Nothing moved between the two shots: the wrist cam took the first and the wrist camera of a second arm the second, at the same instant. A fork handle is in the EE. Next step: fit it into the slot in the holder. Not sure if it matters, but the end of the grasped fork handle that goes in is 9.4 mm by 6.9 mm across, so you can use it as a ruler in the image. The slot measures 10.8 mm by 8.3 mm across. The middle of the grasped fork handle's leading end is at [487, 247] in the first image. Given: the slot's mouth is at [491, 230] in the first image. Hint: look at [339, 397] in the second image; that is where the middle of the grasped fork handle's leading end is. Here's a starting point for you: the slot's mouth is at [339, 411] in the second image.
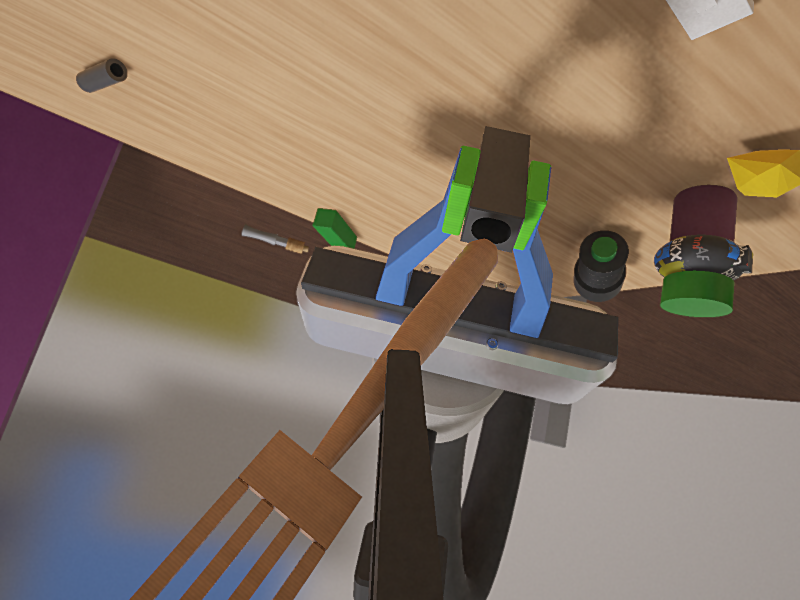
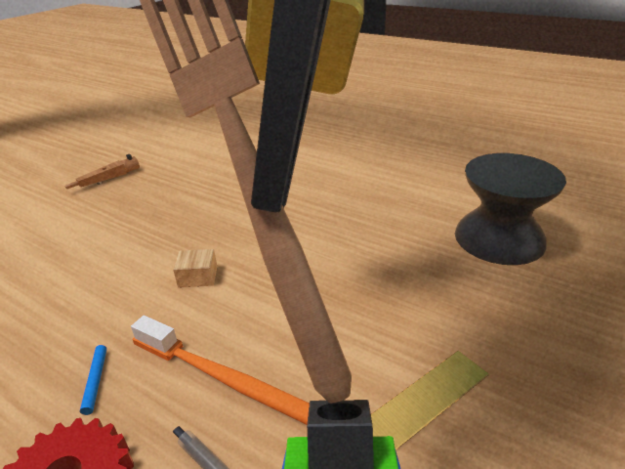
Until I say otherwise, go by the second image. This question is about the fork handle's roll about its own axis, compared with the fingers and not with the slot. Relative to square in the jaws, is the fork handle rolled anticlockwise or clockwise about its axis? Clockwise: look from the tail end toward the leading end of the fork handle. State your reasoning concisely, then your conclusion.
Across its leading end, its midline runs from [328, 399] to [350, 394]
Square in the fingers, that would run from [327, 401] to [350, 393]
So it's rolled about 14° clockwise
Answer: clockwise
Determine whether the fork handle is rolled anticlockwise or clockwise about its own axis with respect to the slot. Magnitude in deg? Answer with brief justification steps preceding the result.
Across its leading end, its midline runs from [328, 399] to [350, 394]
Matched to the slot, that would run from [327, 401] to [350, 393]
So it's rolled about 14° clockwise
Answer: clockwise, 14°
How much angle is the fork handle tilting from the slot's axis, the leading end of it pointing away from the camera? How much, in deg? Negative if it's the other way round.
-1
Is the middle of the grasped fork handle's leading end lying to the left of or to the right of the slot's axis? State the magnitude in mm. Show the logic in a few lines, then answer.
Leading end at [339, 397], slot at [339, 411]
Gap along the axis ≈ 4.5 mm
Pushed straight in, it lands at [339, 415]
Its miss has a component of 0.3 px to the right
Scale that way ≈ 4.23 px/mm
Offset = 0.3 / 4.23 = 0.1 mm
Answer: right, 0.1 mm
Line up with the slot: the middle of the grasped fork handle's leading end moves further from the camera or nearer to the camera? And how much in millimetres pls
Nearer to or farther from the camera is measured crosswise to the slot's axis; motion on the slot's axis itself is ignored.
further, 2.0 mm
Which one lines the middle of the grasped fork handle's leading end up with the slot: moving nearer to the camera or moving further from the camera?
further
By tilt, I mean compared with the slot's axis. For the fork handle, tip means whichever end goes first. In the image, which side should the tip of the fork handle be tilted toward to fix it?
Left
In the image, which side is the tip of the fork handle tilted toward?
Right
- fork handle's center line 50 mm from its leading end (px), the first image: [388, 375]
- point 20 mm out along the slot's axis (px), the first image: [483, 281]
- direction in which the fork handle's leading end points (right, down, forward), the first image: [0.52, -0.59, 0.61]
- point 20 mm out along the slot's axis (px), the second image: [336, 329]
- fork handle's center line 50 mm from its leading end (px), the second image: [260, 196]
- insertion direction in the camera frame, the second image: [0.03, 0.99, 0.12]
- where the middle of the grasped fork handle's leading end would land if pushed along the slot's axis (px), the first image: [489, 236]
